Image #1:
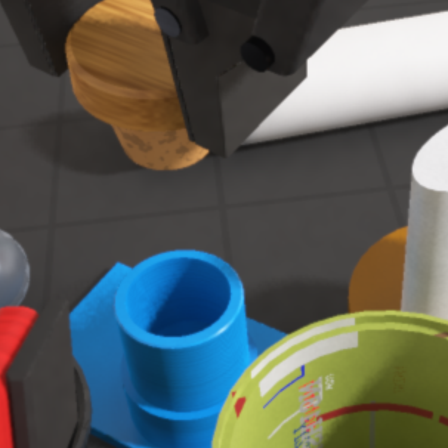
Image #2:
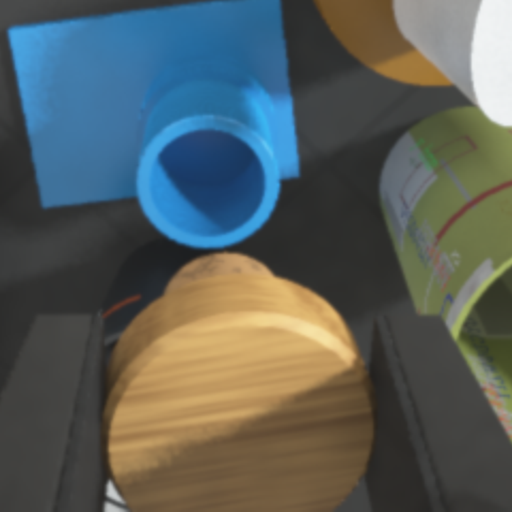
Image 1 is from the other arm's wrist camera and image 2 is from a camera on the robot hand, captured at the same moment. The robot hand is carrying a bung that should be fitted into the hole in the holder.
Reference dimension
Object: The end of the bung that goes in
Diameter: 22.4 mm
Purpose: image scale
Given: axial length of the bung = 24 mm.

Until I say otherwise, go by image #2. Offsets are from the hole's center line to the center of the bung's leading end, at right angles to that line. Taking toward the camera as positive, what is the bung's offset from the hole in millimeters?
2 mm
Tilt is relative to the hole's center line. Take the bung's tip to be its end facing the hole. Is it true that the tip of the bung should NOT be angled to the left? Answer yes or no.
yes
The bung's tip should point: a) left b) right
b
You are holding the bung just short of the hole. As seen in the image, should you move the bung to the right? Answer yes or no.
No
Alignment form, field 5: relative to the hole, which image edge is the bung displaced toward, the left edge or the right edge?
Right edge
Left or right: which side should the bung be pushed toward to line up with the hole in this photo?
left
